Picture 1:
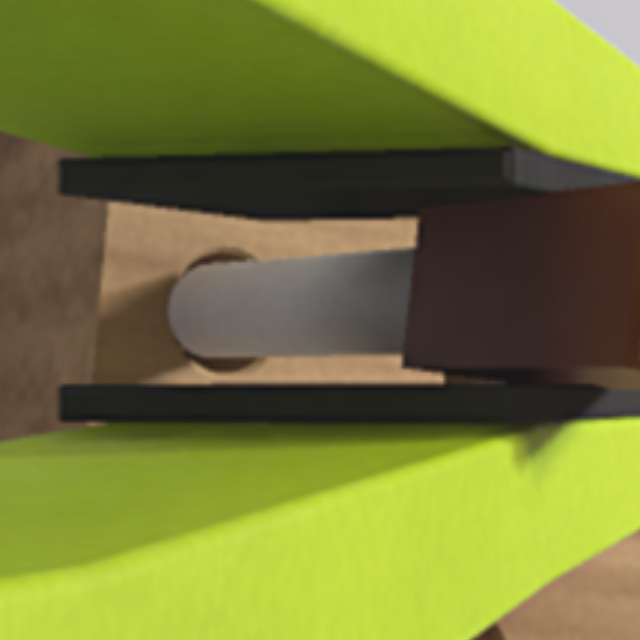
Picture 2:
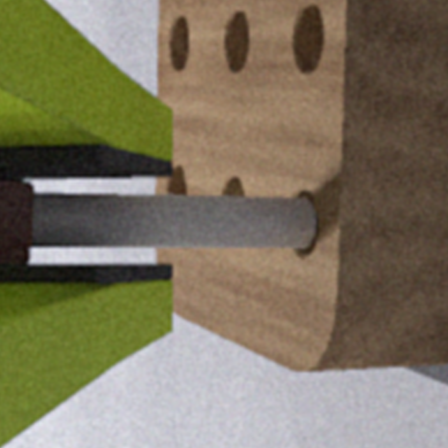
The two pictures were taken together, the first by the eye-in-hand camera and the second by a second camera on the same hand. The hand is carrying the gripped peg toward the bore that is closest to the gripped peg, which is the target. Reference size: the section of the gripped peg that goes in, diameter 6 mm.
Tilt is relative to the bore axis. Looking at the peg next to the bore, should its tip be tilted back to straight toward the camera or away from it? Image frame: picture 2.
Its tip should be tilted back toward the camera.
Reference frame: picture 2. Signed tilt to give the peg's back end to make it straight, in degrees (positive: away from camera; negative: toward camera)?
+10°
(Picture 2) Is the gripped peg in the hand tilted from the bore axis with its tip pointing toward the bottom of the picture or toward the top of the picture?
down
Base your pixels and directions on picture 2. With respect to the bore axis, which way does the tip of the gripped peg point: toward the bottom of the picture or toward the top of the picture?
down
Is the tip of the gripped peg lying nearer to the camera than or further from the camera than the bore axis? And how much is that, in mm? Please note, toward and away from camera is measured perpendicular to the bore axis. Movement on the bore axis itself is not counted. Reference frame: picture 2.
2 mm nearer
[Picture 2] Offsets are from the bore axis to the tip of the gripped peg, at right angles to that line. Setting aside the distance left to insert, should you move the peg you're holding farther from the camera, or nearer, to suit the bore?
Farther
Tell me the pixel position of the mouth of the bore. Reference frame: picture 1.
[226, 312]
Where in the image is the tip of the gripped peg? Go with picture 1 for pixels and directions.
[208, 311]
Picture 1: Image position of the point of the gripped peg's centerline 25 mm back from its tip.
[381, 302]
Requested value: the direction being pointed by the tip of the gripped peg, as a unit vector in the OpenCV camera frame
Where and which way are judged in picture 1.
[-0.46, 0.00, 0.89]
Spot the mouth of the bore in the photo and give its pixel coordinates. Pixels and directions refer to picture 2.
[302, 222]
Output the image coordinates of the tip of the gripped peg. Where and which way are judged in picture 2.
[304, 222]
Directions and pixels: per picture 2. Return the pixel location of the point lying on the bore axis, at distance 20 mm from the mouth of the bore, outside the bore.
[141, 226]
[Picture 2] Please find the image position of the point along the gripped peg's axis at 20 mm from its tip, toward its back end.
[154, 221]
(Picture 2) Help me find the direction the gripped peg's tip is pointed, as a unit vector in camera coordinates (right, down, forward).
[0.90, 0.00, 0.43]
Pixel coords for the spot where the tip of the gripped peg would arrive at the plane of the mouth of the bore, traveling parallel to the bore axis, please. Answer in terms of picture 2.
[309, 222]
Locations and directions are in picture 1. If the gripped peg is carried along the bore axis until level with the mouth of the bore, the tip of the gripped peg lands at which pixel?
[203, 311]
